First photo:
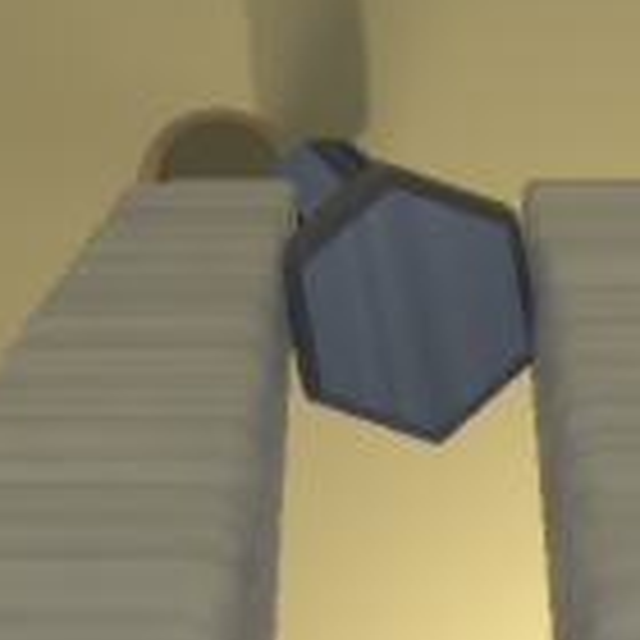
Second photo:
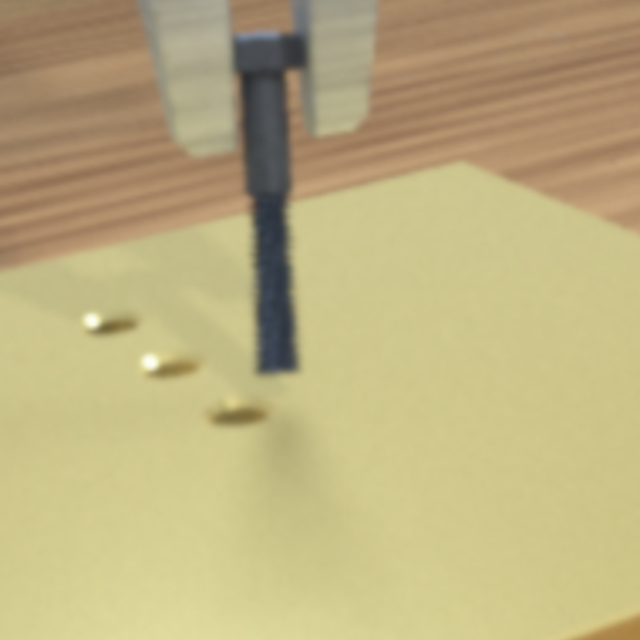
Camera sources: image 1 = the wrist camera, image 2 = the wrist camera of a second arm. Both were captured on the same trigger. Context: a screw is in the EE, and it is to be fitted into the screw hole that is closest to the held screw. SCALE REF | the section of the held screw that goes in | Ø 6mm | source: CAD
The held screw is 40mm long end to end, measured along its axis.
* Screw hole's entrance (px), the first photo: [219, 186]
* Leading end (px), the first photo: [325, 196]
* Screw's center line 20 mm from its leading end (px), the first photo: [364, 244]
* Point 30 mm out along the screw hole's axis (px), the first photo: [184, 449]
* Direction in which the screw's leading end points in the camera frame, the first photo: [-0.08, 0.08, 0.99]
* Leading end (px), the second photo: [278, 372]
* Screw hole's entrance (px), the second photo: [238, 412]
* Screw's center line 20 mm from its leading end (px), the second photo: [269, 203]
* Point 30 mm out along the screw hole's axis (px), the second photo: [218, 167]
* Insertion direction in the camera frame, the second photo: [0.07, 0.98, 0.16]
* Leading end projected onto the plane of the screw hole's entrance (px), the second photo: [280, 400]
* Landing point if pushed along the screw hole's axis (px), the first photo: [327, 170]

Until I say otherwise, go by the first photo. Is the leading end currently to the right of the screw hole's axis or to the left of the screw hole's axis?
Right

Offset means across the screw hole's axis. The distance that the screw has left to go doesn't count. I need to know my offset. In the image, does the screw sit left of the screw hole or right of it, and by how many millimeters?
Right of it, 5.4 mm

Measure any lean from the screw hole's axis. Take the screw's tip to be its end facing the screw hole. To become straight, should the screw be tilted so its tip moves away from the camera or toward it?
It should be tilted so its tip moves toward the camera.

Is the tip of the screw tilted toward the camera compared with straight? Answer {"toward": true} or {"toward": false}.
{"toward": false}

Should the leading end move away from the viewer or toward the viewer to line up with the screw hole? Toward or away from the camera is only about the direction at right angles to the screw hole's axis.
Away

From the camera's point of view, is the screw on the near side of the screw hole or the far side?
The near side.

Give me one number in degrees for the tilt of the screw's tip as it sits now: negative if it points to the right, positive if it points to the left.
+4.6°

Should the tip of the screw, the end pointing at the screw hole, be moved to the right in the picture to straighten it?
Yes

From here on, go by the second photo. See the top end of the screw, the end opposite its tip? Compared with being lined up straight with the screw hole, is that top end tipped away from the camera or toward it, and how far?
Away from the camera, 16.6 degrees.

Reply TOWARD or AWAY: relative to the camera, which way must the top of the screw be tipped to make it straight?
TOWARD

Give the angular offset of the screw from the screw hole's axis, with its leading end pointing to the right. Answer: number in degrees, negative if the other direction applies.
-1.8

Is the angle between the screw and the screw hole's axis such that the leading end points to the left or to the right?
Left
